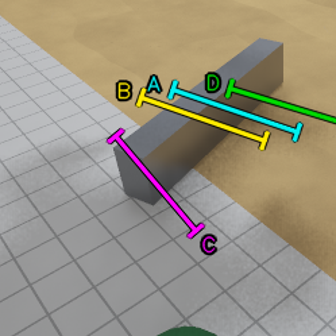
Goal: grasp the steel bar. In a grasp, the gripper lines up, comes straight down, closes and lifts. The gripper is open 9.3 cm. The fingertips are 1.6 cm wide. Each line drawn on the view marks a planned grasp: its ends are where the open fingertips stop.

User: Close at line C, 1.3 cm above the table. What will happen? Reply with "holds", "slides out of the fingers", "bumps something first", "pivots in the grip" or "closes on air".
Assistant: pivots in the grip
